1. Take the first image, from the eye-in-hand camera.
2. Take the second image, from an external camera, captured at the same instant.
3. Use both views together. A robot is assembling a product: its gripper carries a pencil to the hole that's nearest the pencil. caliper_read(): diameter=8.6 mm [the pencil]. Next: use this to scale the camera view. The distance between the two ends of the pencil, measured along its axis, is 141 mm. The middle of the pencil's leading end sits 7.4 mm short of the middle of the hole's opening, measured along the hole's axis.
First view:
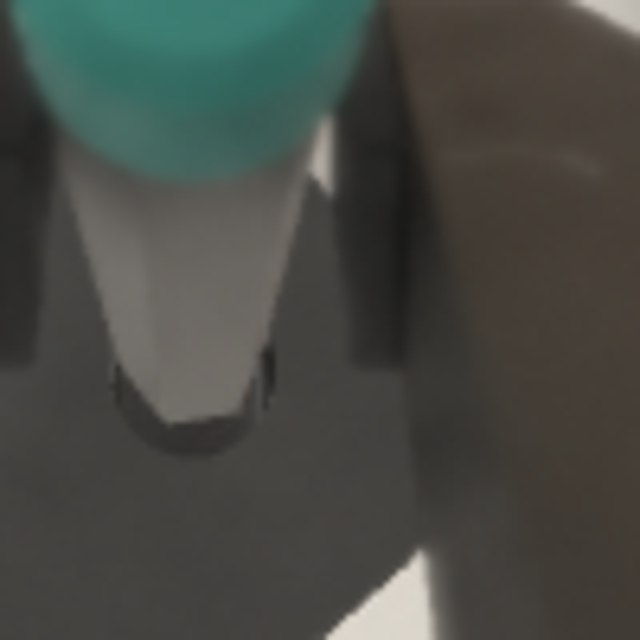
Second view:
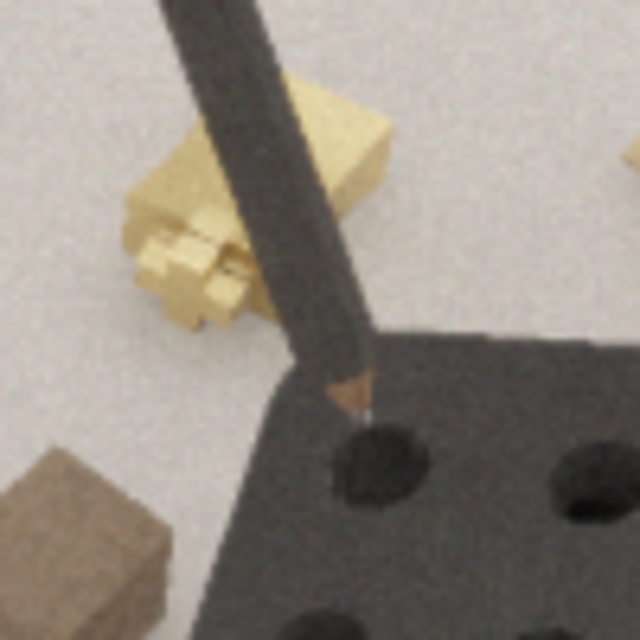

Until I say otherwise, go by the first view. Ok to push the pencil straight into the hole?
Yes. It's lined up and straight, so push it straight in.
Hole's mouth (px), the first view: x=192, y=370
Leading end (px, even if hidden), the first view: x=192, y=365
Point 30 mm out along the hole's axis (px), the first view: x=192, y=332
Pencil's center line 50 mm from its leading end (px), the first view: x=192, y=290
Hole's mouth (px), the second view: x=378, y=467
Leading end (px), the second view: x=363, y=420
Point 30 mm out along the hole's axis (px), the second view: x=307, y=275
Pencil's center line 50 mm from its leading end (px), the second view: x=238, y=85
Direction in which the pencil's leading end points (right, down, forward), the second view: [0.29, 0.62, 0.73]
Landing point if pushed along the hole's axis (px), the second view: x=380, y=466
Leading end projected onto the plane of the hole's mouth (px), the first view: x=192, y=373
